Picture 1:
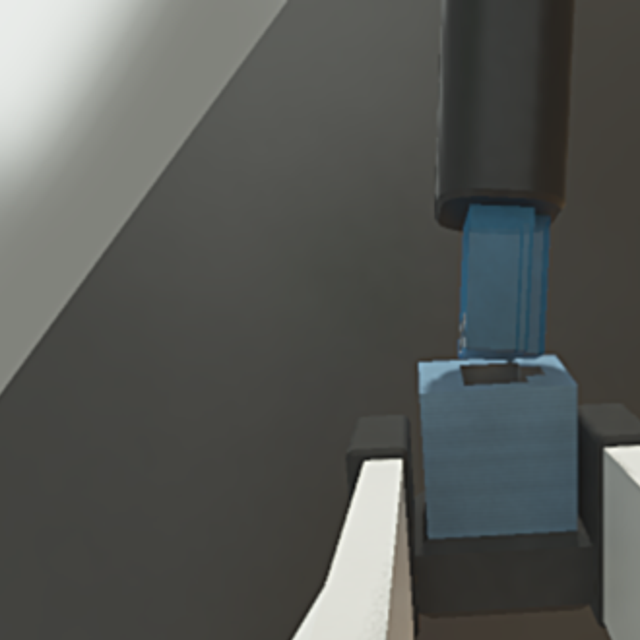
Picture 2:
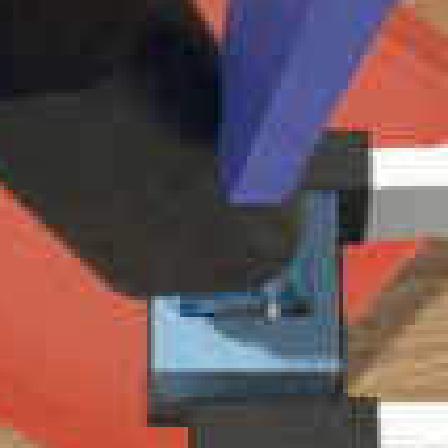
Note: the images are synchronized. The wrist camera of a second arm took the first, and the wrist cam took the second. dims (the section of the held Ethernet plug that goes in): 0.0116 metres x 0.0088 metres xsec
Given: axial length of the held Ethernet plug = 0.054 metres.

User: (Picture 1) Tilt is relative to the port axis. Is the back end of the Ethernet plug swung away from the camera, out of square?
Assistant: Yes

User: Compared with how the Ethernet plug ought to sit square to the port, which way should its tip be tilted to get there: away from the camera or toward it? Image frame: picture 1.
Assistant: Away from the camera

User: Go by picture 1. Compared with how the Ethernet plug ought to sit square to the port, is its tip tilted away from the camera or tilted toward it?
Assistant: Toward it

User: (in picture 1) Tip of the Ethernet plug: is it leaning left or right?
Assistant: Left.

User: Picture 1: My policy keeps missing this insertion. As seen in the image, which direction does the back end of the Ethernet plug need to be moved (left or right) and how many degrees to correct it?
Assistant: Left, 4 degrees

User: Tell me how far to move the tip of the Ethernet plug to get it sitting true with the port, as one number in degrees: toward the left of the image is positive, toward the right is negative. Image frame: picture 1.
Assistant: -4°
